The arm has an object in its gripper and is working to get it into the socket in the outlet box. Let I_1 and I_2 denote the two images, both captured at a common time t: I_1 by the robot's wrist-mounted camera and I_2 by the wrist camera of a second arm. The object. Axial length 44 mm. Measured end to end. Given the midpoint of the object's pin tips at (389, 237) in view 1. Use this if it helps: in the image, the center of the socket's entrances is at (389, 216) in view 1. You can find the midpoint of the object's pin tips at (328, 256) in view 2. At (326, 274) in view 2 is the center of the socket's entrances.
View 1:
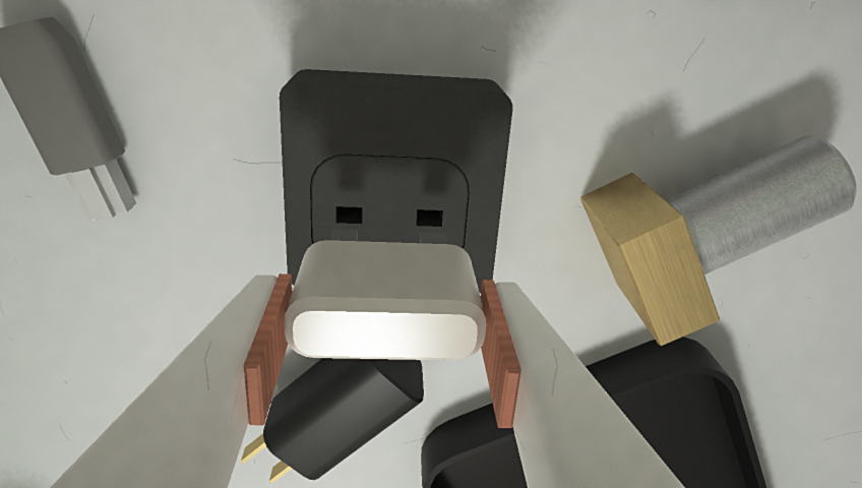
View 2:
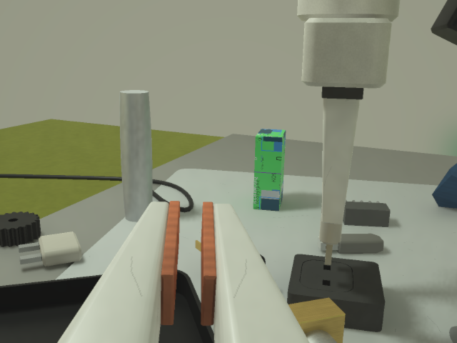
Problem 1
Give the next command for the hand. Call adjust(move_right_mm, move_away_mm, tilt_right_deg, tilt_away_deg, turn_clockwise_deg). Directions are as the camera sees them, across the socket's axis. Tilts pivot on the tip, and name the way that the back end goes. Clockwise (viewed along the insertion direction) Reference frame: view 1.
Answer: adjust(0.0, 0.0, 0, 0, 0)

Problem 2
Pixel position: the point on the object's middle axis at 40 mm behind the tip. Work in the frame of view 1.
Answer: (386, 323)

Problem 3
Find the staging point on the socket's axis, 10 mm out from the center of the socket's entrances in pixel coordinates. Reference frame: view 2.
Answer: (327, 261)

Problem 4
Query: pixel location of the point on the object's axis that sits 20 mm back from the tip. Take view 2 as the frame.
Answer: (330, 227)

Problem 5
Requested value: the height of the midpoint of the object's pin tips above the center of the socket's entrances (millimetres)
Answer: 13.8 mm

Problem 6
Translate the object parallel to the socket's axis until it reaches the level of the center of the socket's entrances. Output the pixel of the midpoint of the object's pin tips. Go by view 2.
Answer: (326, 274)

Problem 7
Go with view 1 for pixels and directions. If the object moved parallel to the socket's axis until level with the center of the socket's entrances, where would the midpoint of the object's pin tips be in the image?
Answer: (389, 216)

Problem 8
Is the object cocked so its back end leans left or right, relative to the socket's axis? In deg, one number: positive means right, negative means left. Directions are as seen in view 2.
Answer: 0

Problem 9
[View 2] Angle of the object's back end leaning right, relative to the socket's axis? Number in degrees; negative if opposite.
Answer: 0
